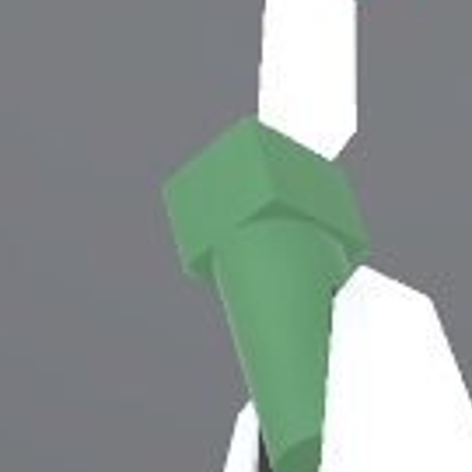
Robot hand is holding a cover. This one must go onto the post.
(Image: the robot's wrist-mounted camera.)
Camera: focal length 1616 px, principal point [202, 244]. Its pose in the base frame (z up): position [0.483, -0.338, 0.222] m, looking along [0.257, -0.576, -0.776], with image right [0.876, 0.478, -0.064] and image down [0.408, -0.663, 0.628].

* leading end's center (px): [251, 175]
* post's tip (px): [306, 133]
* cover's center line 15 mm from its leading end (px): [294, 309]
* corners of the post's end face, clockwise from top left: [288, 104], [345, 133], [324, 162], [266, 133]
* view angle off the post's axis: 35°
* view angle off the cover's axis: 52°
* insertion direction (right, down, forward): [0.06, -0.63, 0.78]
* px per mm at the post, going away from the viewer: 8.9
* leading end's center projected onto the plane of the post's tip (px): [254, 135]
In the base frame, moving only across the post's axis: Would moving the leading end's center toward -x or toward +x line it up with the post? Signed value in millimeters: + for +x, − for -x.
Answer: +4.0
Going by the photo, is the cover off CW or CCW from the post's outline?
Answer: It's off 16° CW.
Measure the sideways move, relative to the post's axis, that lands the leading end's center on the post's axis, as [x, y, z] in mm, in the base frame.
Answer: [4.0, 2.7, 0.0]
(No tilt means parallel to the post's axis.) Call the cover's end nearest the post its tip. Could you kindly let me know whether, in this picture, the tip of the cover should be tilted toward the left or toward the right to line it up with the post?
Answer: The tip should be tilted toward the right.
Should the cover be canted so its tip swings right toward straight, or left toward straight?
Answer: Right
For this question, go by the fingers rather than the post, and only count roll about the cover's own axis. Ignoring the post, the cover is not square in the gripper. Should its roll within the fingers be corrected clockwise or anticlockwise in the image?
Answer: Anticlockwise
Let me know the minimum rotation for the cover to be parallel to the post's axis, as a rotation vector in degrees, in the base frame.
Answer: [-4, -21, 0]
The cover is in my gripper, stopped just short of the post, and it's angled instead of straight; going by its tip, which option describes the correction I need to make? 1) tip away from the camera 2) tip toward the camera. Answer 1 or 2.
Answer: 1
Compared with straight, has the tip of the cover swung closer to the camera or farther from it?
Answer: closer
